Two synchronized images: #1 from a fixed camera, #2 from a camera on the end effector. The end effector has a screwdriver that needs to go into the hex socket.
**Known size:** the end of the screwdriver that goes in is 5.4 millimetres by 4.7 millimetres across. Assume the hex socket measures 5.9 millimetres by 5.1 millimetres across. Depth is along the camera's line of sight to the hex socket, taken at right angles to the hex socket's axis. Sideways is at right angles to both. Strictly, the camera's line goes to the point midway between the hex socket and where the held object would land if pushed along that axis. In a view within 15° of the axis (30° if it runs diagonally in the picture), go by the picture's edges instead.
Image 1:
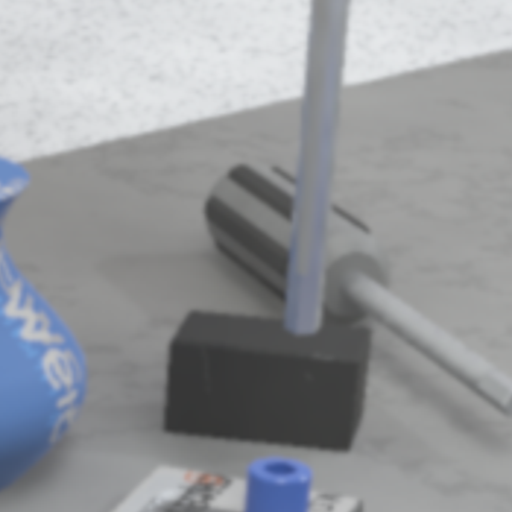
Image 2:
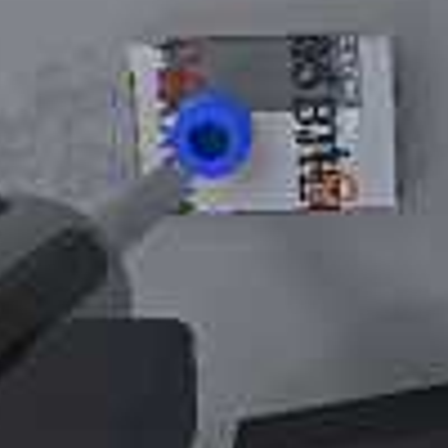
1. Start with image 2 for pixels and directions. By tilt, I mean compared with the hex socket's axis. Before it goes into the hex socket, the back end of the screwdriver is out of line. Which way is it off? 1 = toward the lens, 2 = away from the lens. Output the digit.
1
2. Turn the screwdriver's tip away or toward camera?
toward
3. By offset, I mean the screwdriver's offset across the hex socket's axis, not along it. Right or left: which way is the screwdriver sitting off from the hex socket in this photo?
left
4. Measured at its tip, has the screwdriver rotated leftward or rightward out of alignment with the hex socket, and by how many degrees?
Rightward, 6°
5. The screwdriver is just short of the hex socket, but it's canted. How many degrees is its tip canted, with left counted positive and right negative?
-6°
